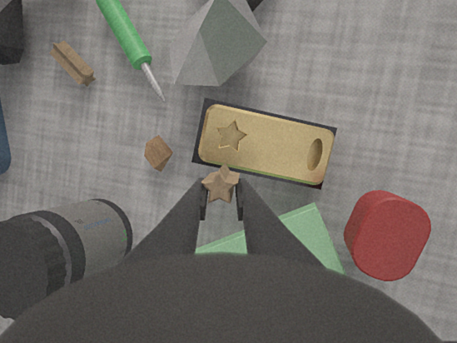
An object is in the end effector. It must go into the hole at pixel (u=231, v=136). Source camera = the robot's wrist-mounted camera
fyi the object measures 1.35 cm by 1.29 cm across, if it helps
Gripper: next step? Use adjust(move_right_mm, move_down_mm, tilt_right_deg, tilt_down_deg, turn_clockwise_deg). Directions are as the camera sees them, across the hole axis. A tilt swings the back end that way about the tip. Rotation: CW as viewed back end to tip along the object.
adjust(4.9, -18.7, 7, 1, 12)
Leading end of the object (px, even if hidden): x=225, y=177
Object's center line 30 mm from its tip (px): x=219, y=187
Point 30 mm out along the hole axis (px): x=236, y=137
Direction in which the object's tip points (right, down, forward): [0.07, -0.14, 0.99]
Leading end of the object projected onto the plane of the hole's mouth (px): x=222, y=170
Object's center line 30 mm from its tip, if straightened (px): x=229, y=188
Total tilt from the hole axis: 7°
